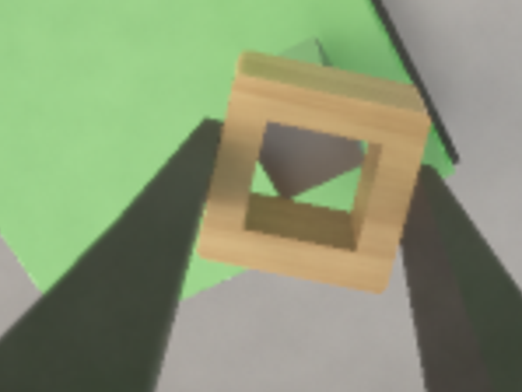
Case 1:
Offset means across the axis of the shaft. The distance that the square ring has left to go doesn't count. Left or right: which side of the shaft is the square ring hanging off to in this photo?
right
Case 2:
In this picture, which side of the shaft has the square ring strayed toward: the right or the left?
It has strayed toward the right.
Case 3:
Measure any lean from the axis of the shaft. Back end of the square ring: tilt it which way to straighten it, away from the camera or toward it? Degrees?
Away from the camera, 6°
